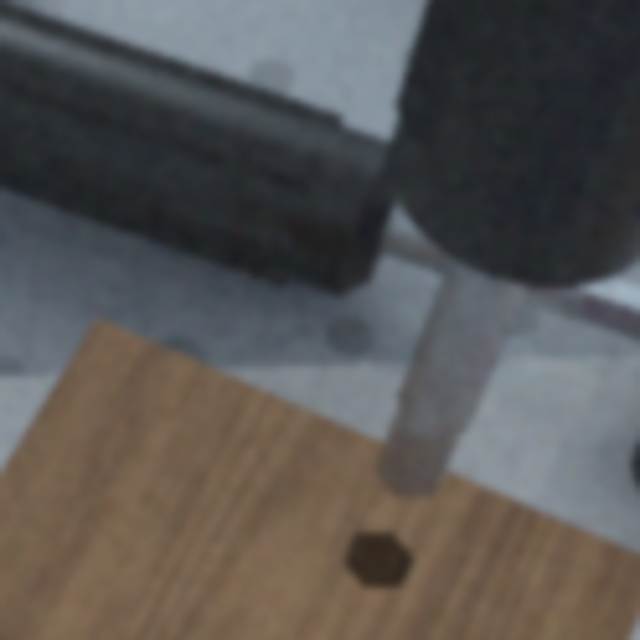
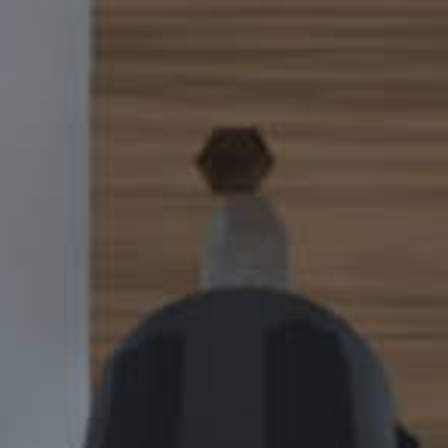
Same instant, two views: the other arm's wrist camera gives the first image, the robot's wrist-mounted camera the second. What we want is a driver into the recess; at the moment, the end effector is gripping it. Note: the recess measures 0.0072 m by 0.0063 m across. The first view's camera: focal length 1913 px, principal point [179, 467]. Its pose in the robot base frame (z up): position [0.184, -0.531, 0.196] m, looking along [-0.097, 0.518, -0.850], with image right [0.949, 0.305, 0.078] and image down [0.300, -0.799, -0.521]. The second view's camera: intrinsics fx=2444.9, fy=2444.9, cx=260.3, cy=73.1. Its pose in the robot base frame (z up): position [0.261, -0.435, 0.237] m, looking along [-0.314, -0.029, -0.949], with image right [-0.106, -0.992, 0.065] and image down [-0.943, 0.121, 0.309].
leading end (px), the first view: [408, 474]
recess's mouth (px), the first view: [378, 559]
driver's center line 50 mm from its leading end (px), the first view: [574, 58]
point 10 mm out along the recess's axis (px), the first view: [396, 507]
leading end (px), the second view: [246, 228]
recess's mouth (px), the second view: [235, 161]
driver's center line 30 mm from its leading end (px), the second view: [244, 380]
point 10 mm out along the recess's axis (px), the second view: [241, 203]
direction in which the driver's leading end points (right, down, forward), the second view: [0.00, -0.29, 0.96]
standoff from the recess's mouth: 16 mm
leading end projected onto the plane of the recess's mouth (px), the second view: [235, 161]
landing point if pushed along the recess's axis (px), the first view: [378, 560]
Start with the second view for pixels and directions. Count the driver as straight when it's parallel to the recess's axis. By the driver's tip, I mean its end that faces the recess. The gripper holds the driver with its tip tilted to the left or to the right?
The tip is tilted to the right.
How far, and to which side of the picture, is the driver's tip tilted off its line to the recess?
3.4° to the right
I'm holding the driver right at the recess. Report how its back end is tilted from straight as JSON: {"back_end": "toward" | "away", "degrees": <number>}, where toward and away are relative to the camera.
{"back_end": "toward", "degrees": 1.8}
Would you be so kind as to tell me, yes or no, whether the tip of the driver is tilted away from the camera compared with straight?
Yes
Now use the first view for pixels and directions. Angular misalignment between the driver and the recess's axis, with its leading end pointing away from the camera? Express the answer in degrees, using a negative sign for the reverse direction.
-3.6
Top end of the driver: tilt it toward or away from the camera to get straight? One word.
toward
